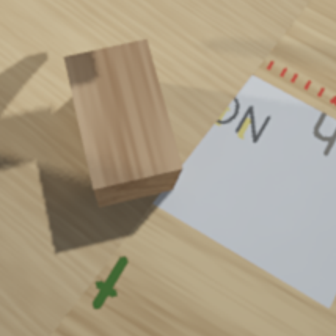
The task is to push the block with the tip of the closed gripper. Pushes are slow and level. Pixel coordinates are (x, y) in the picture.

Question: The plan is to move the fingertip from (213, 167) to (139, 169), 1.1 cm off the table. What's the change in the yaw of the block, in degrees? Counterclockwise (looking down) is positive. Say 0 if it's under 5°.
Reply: -30
